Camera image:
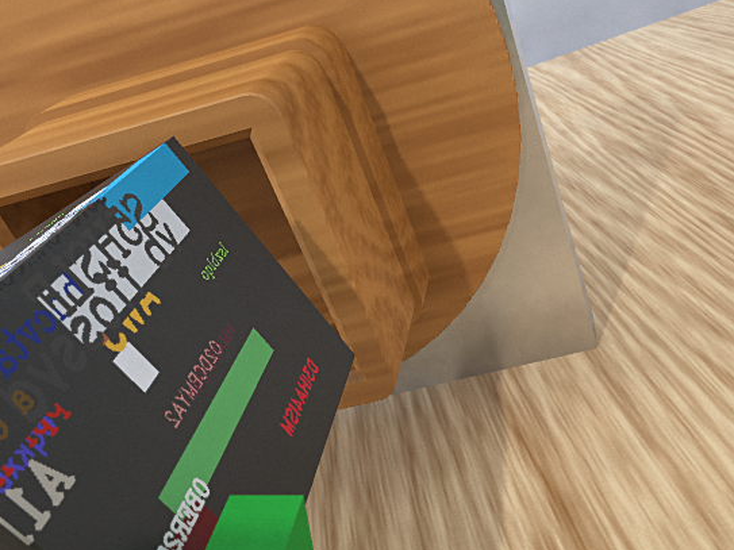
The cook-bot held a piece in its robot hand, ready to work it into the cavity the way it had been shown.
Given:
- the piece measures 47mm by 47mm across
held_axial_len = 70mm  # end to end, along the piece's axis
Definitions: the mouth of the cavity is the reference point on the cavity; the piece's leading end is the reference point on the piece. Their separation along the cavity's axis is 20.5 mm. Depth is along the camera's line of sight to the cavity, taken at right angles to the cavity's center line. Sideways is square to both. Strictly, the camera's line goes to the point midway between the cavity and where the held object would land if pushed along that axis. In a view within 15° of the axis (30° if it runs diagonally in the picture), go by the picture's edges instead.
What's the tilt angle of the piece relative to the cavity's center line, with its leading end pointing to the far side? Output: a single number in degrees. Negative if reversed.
0
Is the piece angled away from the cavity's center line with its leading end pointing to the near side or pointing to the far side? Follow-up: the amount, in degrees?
0°
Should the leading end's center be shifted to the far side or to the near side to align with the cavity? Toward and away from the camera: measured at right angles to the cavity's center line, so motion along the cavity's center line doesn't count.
Far side
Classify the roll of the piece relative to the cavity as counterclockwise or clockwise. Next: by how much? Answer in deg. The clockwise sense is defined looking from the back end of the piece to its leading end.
Counterclockwise, 15°
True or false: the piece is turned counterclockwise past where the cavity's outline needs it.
True
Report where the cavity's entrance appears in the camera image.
(182, 298)
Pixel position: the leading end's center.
(167, 314)
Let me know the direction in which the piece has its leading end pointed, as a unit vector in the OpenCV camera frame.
[0.00, -0.51, 0.86]
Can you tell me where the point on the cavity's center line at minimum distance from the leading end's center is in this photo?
(141, 353)
